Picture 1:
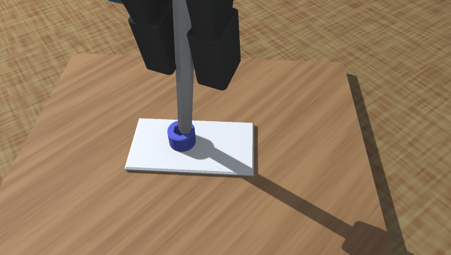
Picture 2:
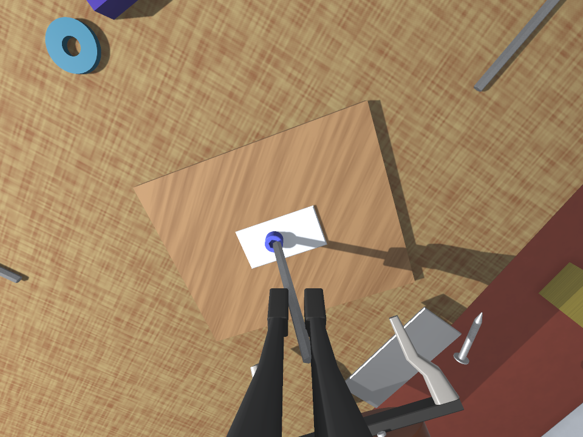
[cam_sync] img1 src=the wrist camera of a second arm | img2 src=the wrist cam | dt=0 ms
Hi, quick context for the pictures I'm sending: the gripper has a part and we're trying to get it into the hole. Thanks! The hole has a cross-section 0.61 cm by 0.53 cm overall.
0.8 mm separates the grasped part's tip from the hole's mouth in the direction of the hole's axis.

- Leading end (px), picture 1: [185, 128]
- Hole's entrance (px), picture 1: [180, 129]
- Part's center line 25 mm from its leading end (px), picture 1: [184, 99]
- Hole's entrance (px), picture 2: [273, 244]
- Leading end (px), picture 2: [276, 244]
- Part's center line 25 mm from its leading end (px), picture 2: [284, 271]
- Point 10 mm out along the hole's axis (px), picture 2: [272, 251]
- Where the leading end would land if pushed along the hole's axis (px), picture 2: [276, 243]
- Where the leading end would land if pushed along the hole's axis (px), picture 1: [185, 130]
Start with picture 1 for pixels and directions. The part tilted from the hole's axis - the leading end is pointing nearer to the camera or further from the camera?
Further
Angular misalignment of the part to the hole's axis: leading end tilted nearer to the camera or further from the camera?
Further
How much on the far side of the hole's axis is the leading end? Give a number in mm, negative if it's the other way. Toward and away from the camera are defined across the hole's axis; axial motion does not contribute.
-0.5
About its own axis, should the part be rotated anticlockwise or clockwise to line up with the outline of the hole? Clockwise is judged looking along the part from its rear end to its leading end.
Anticlockwise
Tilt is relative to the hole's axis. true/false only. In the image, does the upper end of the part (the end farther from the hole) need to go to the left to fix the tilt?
true
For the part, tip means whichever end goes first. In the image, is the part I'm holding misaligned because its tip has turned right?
No
